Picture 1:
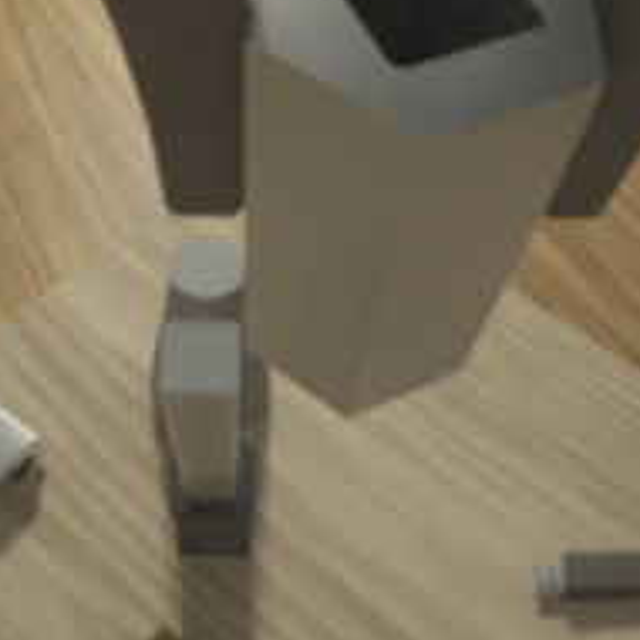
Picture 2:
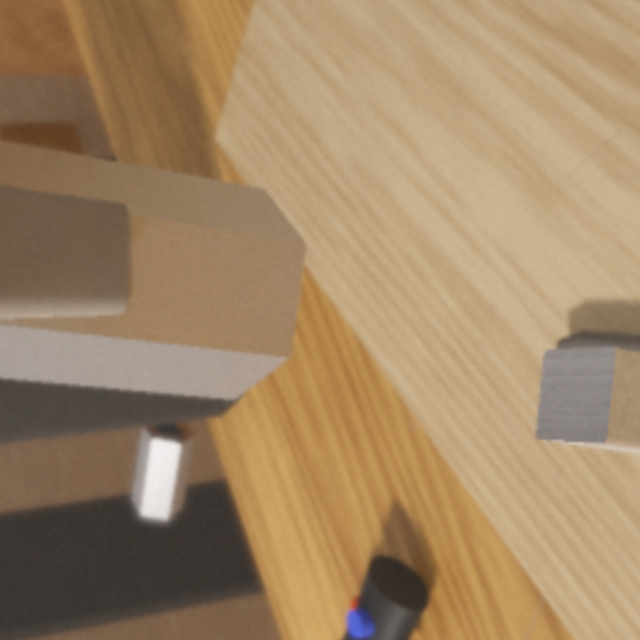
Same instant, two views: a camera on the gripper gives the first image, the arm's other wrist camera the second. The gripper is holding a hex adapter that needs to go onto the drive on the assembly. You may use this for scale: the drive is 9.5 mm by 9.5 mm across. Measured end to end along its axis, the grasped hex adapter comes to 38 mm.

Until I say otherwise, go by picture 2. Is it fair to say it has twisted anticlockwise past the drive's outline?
Yes
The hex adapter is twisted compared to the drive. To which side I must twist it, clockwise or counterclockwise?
Clockwise
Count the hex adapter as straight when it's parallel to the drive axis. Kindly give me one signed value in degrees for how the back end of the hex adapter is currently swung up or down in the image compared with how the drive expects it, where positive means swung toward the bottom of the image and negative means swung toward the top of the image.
+2°
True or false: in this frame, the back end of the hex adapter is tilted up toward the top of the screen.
False
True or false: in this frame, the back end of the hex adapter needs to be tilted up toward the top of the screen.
True
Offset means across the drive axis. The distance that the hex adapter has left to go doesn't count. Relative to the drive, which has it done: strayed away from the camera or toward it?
away
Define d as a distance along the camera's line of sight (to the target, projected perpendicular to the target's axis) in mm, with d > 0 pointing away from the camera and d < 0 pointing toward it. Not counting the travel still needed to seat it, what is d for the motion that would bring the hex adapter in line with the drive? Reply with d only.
-16.0
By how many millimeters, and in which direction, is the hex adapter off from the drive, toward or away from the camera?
16.0 mm away from the camera
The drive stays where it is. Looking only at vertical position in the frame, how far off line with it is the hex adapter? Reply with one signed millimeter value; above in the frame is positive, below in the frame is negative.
+4.4 mm
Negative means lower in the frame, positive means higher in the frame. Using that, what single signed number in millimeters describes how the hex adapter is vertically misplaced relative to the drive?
+4.4 mm
